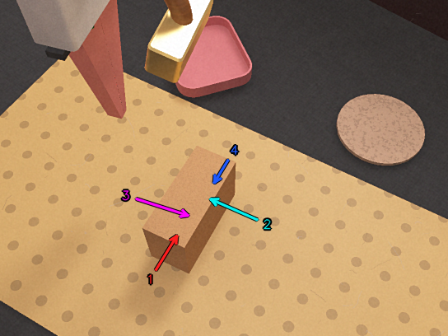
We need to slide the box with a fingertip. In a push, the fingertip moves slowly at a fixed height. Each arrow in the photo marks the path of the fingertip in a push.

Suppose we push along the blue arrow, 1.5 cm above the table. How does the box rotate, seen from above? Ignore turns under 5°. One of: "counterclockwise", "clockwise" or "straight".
straight
